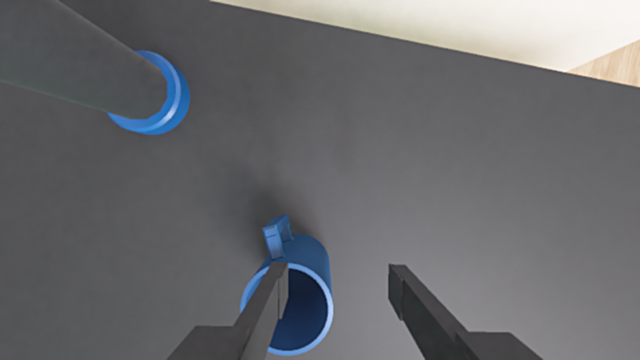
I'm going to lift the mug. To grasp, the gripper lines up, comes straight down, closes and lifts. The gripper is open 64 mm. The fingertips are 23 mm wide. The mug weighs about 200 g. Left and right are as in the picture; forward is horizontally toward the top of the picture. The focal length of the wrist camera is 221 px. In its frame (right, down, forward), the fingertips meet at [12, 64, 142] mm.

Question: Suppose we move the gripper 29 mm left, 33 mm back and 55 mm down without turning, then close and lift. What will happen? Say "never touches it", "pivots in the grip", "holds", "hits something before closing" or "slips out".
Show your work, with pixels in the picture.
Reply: Open fingertips: [265, 287] and [337, 288]
Their height above the table: 63 mm
Way in: a finger hits the mug at [249, 291].
Answer: hits something before closing

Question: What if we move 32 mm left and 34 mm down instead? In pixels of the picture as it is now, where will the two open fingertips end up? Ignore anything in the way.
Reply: [255, 259] and [335, 260]

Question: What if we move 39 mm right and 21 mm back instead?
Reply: [348, 311] and [448, 313]

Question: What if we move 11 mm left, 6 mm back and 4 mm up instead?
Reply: [270, 291] and [372, 293]

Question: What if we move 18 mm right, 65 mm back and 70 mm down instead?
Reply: [318, 313] and [384, 314]

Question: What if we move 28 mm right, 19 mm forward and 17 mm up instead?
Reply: [332, 260] and [446, 262]

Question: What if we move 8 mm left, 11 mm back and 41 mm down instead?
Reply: [286, 269] and [363, 270]

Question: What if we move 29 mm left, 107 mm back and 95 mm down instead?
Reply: [275, 338] and [335, 339]

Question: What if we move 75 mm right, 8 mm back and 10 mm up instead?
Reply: [411, 301] and [520, 303]
